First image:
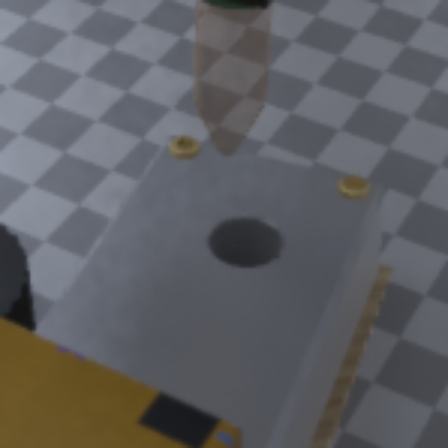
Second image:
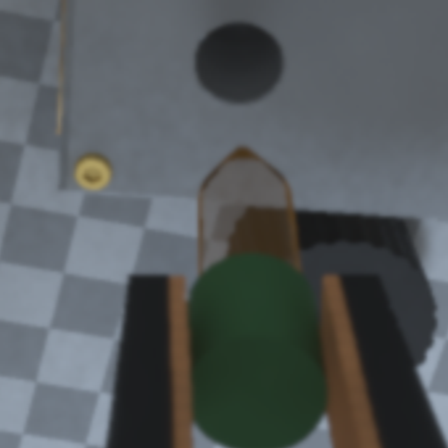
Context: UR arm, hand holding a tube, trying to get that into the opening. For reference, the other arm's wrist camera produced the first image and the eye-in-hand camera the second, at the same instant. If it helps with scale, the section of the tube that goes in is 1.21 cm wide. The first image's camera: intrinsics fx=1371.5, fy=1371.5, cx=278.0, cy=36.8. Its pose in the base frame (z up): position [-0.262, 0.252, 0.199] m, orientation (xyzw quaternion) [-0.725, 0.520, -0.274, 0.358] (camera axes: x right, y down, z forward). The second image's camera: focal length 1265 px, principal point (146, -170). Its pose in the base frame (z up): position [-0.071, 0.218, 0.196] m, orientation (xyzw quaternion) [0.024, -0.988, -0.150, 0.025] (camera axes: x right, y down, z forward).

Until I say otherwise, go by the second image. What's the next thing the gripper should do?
Shift the tube 0.4 cm to the near side. Then slide it straight in.
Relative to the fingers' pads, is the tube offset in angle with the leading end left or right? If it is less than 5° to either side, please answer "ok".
ok
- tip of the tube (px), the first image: (226, 151)
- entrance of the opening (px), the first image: (246, 240)
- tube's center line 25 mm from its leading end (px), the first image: (233, 26)
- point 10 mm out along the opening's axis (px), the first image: (248, 196)
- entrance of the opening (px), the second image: (238, 63)
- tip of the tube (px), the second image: (242, 155)
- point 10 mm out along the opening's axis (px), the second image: (240, 96)
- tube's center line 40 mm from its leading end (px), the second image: (254, 354)
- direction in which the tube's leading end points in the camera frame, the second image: [0.04, -0.28, 0.96]
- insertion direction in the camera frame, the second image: [0.05, -0.29, 0.96]
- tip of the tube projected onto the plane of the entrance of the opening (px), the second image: (239, 88)
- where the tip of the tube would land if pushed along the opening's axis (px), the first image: (223, 236)
